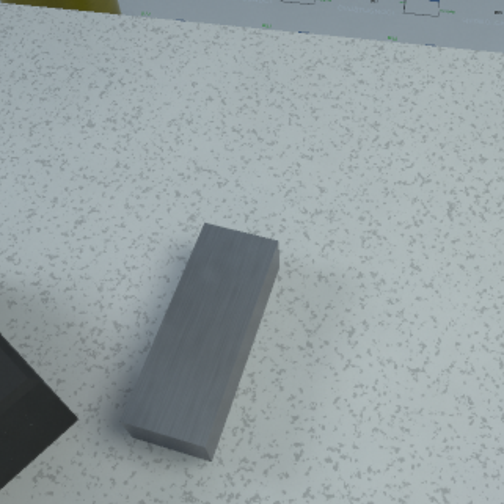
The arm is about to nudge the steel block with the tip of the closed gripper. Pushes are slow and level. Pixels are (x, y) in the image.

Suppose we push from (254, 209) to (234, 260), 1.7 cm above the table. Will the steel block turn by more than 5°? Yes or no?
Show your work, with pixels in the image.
In the image, it goes mostly down.
The center of mass is at (207, 336).
The push's line passes through the center of mass.
Pushing down, through the center of mass, slides it with almost no turn.
Answer: No
